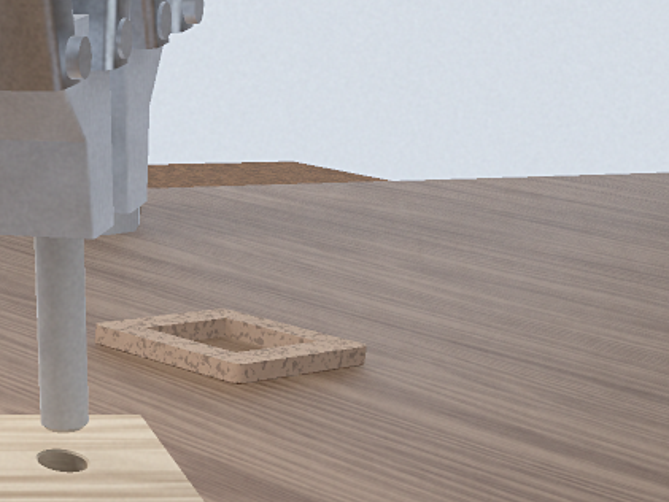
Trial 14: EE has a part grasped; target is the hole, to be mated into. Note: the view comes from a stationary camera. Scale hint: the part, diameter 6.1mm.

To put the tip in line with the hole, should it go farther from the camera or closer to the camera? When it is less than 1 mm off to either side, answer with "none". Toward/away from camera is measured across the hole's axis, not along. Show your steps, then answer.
Tip at (64, 426), hole at (63, 460)
Gap along the axis ≈ 3.5 mm
Pushed straight in, it lands at (61, 452)
Its miss has a component of 8.0 px farther from the camera
Scale that way ≈ 3.21 px/mm
Offset = 8.0 / 3.21 = 2.5 mm
Final answer: closer
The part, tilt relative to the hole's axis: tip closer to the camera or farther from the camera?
closer
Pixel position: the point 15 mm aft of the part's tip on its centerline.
(61, 312)
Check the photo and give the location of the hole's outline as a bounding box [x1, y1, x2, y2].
[38, 450, 87, 471]
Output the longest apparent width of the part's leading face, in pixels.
37
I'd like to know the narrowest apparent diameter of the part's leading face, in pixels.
12
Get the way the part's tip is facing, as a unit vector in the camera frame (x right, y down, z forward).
[0.04, 0.95, 0.31]
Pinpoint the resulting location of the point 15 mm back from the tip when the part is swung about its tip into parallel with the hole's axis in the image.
(79, 315)
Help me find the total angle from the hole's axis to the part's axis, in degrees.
10
